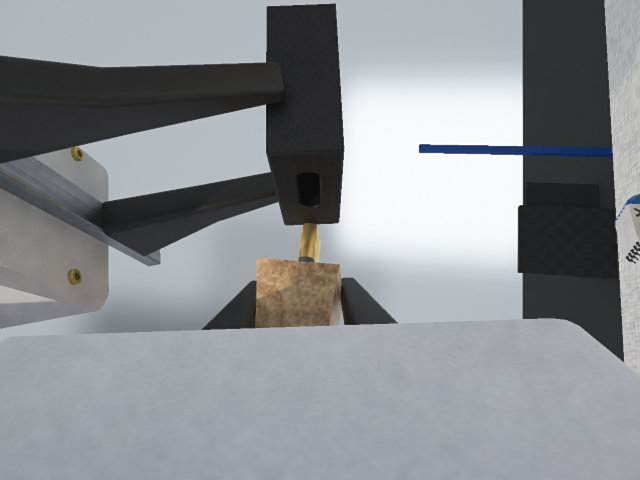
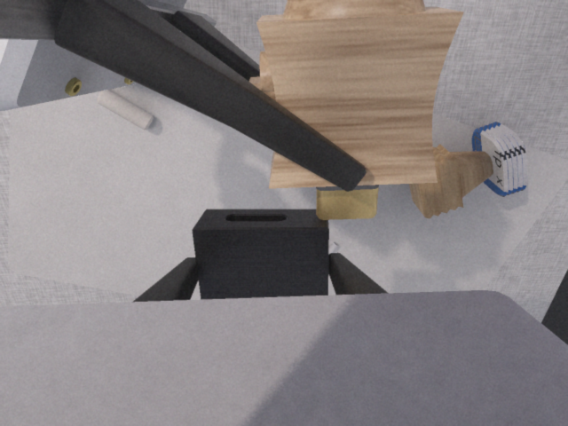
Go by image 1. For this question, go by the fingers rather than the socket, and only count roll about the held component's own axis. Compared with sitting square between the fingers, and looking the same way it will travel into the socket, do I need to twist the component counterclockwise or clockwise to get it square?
clockwise
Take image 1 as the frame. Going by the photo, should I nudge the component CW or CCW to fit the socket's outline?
Nudge it 3° CW.
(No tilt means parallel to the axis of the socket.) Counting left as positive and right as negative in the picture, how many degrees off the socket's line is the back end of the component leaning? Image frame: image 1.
8°
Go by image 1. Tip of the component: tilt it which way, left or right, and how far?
8° to the left
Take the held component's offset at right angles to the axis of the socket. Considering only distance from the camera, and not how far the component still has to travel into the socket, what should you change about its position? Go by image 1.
Move it closer to the camera
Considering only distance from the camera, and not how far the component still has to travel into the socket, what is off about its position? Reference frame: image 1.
It is too far from the camera
